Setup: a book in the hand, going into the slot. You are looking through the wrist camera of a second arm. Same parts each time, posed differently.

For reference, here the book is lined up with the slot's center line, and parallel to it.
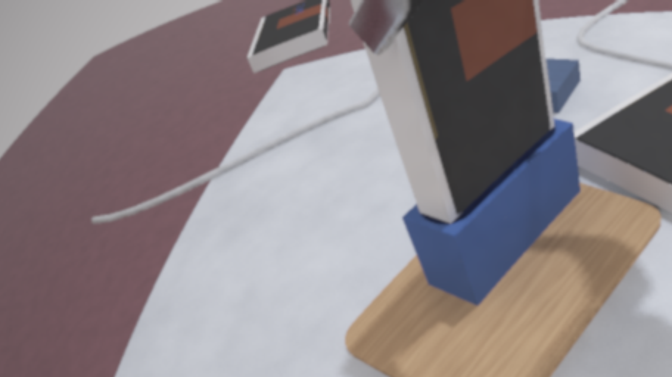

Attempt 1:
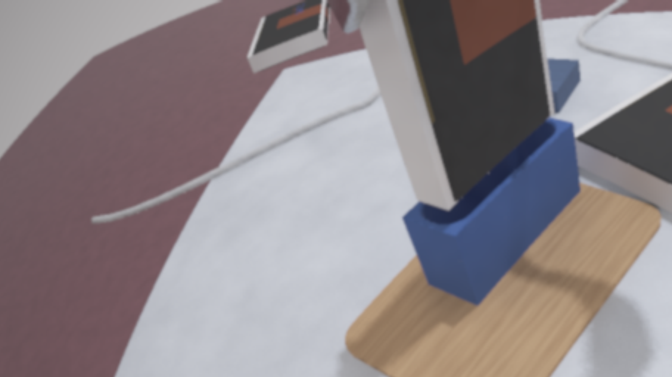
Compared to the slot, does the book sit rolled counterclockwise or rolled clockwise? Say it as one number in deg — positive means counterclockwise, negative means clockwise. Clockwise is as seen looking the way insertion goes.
0
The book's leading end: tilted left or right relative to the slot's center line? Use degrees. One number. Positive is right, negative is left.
0
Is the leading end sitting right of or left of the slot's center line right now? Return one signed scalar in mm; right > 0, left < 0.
+1
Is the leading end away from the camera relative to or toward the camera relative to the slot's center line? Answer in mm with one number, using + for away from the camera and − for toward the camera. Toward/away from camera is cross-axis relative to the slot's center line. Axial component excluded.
-1
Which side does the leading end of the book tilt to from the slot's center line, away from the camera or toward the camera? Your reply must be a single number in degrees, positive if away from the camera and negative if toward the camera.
0
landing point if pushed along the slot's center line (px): (493, 165)

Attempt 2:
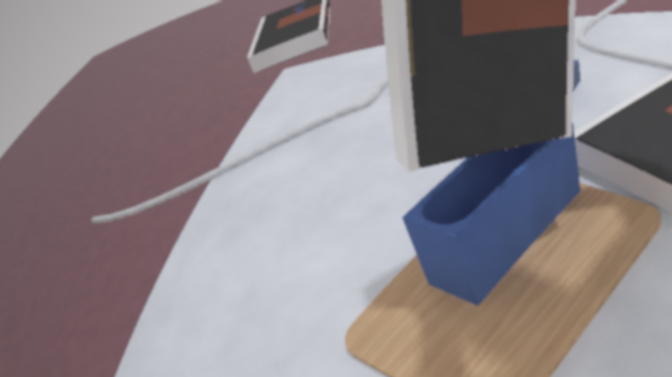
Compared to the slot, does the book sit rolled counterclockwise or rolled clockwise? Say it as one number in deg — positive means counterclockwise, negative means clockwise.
-25
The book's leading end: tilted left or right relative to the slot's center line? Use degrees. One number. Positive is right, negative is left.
-9
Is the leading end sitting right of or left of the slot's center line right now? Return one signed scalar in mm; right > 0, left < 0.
0
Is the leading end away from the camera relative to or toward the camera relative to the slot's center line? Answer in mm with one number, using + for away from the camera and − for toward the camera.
0
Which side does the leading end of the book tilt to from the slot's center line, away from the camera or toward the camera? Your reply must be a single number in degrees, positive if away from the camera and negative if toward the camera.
-13
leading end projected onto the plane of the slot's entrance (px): (491, 164)

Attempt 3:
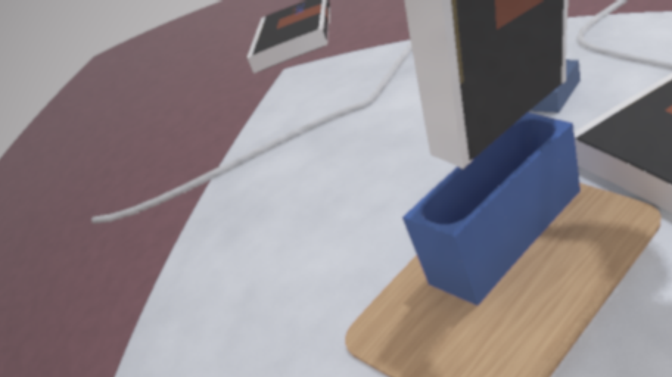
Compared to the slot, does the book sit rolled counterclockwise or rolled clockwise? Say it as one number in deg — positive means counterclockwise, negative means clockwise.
0
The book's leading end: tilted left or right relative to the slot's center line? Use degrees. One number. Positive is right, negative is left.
-6
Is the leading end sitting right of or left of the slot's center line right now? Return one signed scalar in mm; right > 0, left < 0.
+8
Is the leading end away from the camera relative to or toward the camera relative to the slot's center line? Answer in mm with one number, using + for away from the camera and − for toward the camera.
+12
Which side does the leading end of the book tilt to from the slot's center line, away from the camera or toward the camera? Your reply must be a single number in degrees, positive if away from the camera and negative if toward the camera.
+6
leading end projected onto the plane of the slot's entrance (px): (508, 144)

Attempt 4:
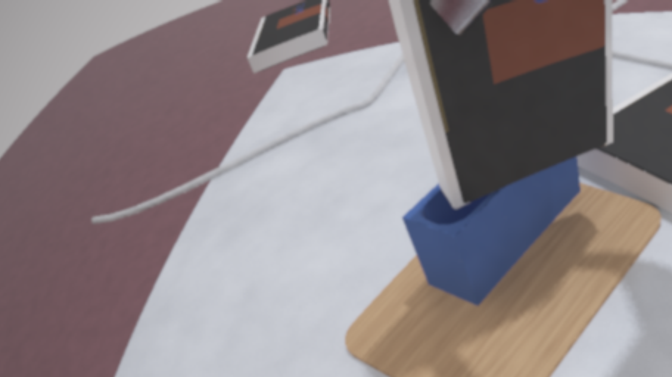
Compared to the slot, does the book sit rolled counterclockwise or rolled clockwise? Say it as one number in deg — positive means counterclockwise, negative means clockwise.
-29
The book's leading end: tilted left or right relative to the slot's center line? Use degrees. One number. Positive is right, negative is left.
-1
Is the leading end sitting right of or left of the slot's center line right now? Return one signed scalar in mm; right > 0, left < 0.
+14
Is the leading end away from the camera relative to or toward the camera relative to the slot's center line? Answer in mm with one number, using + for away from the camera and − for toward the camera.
-6
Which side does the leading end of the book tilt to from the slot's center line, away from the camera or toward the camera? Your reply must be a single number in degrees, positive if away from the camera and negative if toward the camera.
+5
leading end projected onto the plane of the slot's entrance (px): (529, 165)

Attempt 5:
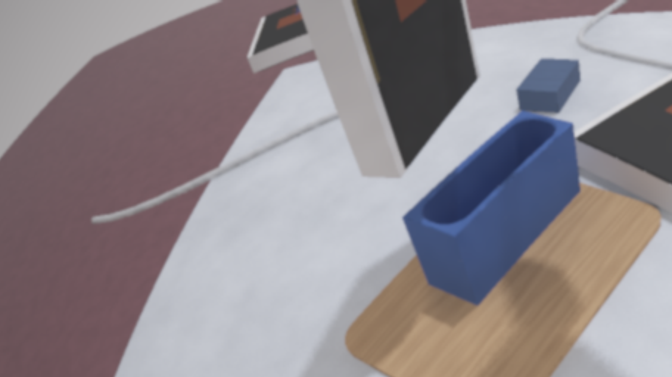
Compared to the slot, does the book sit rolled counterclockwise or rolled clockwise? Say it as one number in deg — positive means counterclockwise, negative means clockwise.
+16
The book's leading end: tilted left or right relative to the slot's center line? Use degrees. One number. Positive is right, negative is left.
0
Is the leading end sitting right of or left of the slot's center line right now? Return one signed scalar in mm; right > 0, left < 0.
-20
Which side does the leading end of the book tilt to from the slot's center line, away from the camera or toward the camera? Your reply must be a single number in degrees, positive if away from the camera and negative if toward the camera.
0
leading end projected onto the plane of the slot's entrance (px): (442, 175)

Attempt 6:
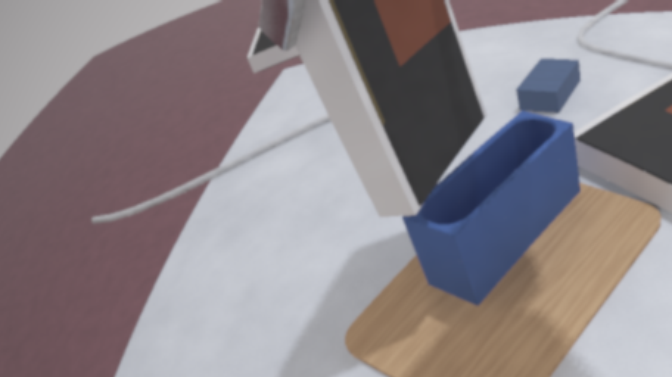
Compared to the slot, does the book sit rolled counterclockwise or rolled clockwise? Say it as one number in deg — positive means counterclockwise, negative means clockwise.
+17
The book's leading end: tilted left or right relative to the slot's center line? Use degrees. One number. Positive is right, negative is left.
+6
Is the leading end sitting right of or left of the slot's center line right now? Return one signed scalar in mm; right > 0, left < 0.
-20
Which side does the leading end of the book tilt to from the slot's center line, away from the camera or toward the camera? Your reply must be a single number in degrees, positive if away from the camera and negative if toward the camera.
-7
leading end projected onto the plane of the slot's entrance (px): (442, 176)

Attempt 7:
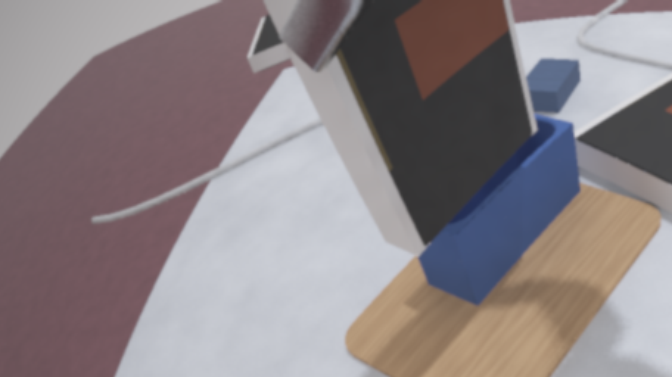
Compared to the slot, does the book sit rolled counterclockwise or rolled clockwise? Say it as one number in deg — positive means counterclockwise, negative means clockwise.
-1
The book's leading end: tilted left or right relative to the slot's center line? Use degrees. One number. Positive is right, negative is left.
+3
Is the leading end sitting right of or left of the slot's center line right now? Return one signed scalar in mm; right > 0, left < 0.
-11
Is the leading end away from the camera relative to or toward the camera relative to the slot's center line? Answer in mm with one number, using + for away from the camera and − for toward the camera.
-24
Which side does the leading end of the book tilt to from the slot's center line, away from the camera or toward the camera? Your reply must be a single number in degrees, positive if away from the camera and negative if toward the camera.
+4
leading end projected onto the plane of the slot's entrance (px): (472, 208)
